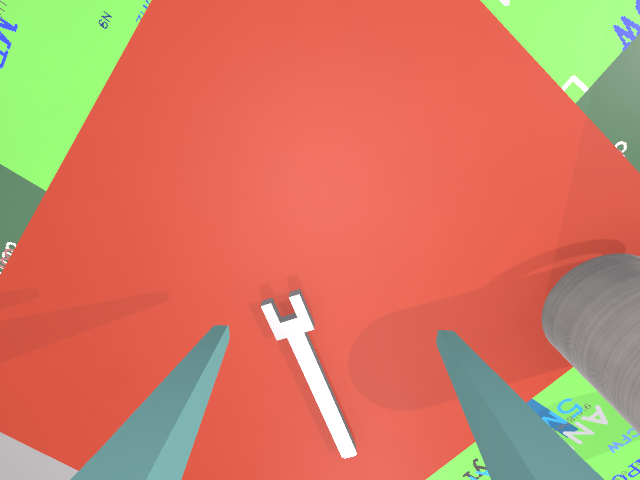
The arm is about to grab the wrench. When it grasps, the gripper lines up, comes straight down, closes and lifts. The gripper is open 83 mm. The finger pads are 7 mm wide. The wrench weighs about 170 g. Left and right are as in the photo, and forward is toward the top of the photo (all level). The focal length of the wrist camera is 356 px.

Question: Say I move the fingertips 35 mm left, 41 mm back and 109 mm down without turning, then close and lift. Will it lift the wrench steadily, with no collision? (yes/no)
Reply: no

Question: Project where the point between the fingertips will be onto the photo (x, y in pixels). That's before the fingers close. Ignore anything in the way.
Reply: (280, 292)
